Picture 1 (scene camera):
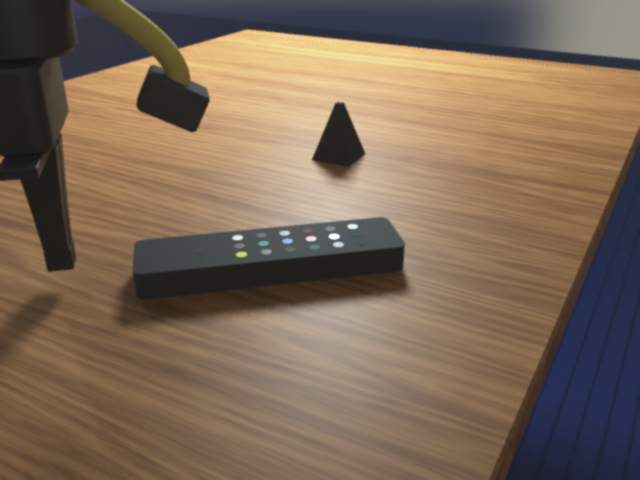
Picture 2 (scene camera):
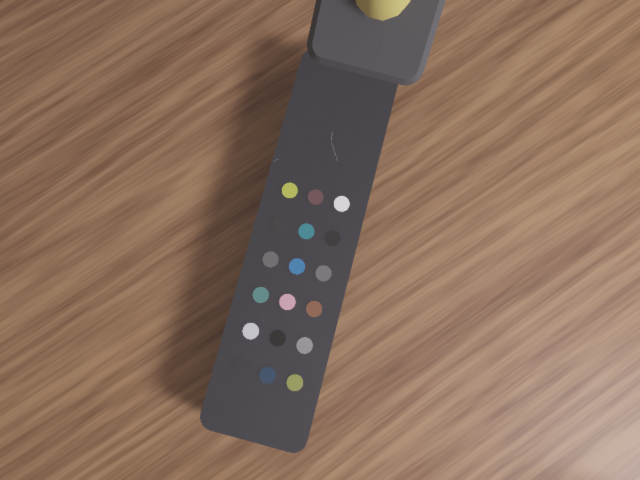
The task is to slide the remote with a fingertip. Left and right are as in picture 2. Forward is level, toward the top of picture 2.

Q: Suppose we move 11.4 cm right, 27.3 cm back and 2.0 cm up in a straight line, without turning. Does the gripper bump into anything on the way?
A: Yes
